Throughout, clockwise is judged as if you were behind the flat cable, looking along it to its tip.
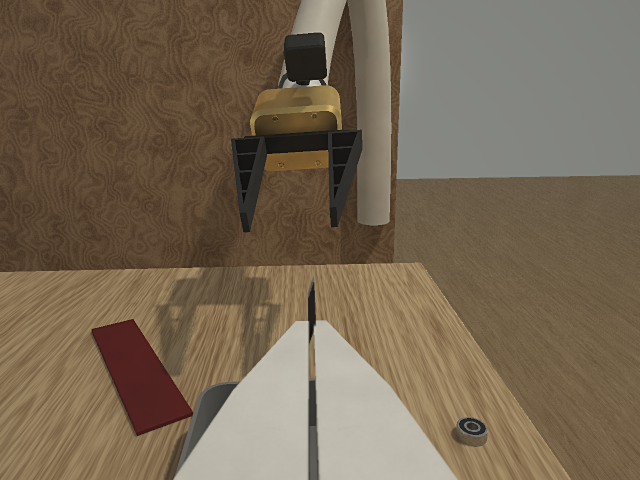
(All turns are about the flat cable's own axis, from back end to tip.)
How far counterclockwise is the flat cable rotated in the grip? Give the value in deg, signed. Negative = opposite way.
-19
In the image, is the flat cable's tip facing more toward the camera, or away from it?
away
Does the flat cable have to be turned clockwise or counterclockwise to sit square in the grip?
counterclockwise
